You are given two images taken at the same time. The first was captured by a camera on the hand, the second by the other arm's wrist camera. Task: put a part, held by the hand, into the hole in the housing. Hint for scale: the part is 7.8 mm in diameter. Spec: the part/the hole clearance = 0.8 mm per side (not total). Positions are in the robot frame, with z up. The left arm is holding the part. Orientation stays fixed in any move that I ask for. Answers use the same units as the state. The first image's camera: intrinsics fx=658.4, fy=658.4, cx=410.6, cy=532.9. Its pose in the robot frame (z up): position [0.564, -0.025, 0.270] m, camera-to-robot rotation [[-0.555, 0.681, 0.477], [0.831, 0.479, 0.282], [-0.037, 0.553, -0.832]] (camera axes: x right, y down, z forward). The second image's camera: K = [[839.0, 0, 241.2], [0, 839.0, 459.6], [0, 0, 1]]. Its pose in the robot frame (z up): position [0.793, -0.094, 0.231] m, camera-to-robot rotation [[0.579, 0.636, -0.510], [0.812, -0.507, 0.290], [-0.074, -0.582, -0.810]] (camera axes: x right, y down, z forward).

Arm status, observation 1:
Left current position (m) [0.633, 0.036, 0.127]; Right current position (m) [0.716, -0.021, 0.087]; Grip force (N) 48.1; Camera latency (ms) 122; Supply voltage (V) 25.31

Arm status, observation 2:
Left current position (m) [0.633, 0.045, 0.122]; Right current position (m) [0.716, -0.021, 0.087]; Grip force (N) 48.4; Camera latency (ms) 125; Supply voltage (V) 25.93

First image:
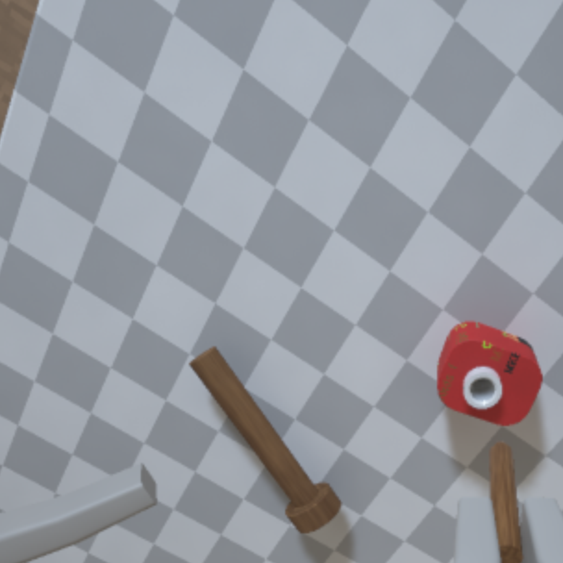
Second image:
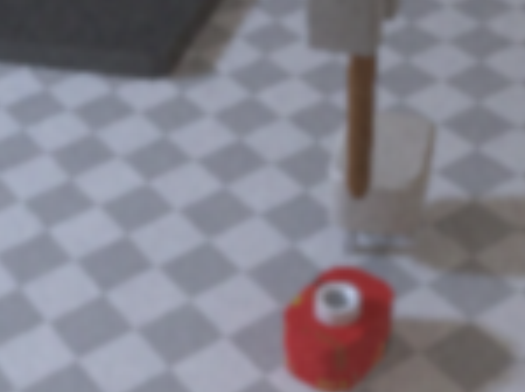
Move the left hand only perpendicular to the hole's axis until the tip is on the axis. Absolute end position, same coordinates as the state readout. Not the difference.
[0.631, 0.039, 0.122]
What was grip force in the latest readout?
48.4 N
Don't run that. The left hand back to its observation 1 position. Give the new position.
[0.633, 0.036, 0.127]
